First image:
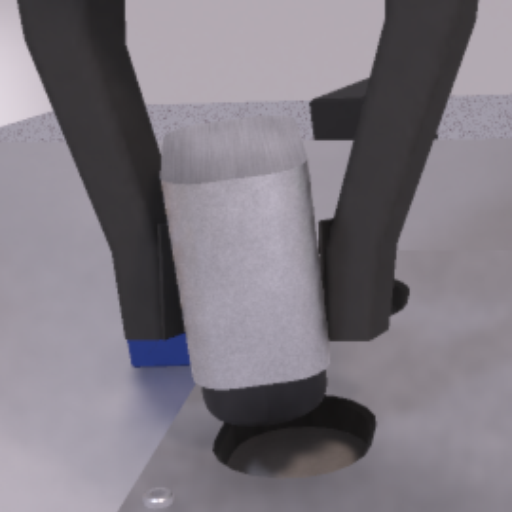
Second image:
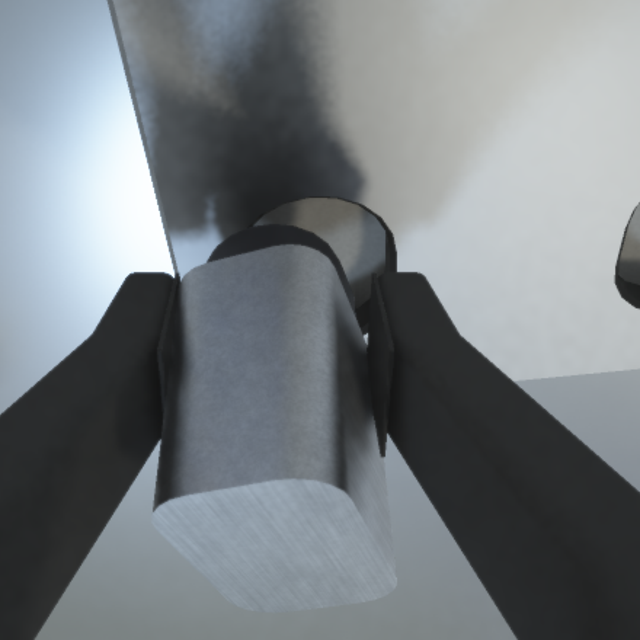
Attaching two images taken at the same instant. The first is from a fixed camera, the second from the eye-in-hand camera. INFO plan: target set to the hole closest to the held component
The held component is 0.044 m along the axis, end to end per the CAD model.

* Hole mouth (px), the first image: [295, 433]
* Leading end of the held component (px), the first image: [265, 388]
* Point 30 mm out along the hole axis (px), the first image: [286, 266]
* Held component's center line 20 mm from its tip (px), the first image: [250, 282]
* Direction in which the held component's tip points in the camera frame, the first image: [0.12, 0.92, 0.37]
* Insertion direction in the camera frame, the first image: [0.05, 0.95, 0.31]
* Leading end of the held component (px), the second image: [281, 286]
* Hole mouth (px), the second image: [316, 279]
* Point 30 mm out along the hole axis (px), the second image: [334, 422]
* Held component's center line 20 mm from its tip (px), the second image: [281, 390]
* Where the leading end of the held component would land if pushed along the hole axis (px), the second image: [279, 261]
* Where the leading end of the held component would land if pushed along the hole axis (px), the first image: [267, 420]
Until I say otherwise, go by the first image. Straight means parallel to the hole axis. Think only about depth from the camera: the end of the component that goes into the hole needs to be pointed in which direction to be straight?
Toward the camera
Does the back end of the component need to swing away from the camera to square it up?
Yes
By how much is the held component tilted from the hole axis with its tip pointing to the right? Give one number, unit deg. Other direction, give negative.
4
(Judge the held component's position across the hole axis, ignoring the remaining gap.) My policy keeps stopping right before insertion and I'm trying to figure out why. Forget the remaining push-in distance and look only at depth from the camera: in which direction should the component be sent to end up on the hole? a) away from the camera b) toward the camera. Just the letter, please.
b
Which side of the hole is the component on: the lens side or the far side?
the far side
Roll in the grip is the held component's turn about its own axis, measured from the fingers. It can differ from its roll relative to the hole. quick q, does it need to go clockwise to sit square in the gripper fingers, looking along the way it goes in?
yes
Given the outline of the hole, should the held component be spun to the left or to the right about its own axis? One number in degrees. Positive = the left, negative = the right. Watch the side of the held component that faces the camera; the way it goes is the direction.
14
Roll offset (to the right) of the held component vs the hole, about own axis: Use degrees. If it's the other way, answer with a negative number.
14
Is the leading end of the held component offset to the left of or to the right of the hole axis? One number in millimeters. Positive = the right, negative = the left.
-5
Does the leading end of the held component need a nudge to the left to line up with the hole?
No
